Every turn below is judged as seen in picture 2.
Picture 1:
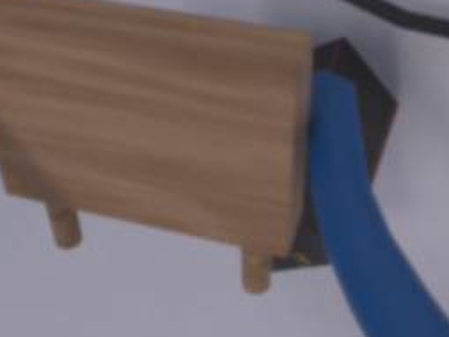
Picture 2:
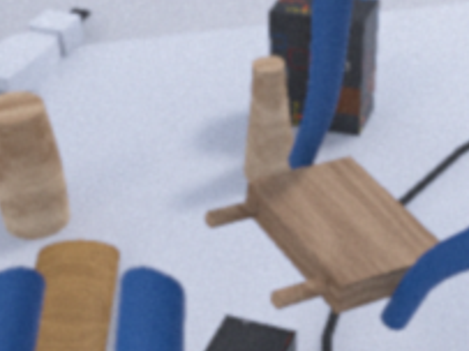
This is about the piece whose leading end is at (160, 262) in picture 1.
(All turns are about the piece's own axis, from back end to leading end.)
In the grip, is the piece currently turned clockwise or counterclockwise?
counterclockwise
